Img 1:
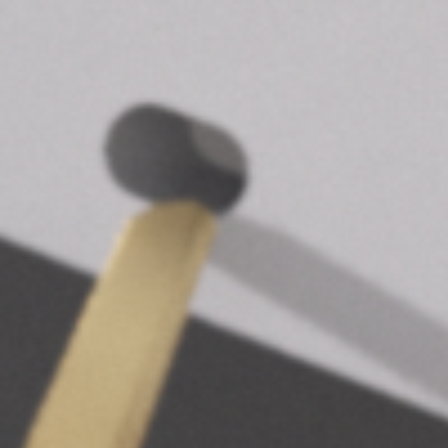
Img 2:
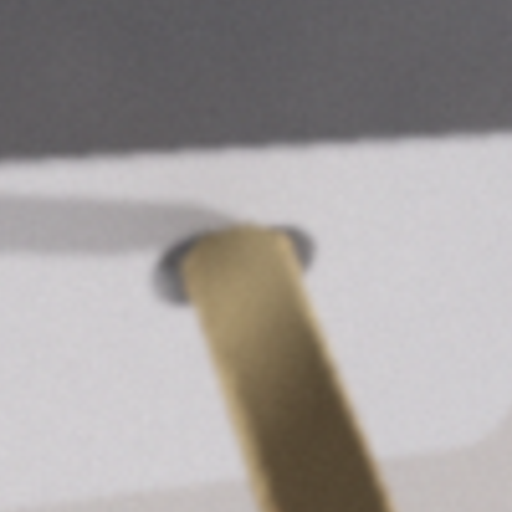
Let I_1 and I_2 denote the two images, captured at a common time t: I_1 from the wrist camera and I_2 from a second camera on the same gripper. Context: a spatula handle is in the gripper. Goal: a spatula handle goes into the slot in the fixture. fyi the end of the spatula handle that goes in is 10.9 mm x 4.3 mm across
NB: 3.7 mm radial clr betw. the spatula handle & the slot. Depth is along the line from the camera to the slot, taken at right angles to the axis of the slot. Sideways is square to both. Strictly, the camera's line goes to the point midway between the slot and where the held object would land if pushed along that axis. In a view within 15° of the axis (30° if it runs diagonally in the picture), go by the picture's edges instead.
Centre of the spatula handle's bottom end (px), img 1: [176, 212]
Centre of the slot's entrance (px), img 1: [175, 161]
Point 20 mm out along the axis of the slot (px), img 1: [119, 181]
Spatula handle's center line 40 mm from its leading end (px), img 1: [103, 395]
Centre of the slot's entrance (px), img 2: [233, 266]
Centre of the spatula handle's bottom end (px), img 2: [228, 238]
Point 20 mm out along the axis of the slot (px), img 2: [300, 415]
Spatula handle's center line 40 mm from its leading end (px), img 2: [312, 469]
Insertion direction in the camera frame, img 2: [-0.39, -0.72, 0.57]
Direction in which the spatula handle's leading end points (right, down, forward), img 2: [-0.27, -0.50, 0.82]
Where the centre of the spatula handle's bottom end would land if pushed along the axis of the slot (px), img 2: [225, 231]
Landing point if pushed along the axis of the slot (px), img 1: [179, 211]
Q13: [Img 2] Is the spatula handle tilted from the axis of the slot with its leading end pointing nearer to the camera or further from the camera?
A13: Further
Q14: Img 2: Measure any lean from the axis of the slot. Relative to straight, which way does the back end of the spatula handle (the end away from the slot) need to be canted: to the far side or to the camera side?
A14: Far side
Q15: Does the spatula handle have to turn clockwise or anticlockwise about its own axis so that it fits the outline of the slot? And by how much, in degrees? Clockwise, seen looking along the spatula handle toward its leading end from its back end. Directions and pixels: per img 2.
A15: Clockwise, 24°
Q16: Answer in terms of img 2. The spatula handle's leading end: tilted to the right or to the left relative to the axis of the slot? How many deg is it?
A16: Right, 2°
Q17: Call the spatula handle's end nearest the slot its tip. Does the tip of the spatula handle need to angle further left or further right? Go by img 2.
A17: Further left
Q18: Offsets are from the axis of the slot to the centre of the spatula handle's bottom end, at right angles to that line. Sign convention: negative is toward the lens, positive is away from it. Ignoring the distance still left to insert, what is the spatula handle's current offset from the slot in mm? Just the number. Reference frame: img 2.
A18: -5.8
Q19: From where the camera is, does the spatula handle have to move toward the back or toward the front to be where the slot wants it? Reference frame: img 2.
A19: back
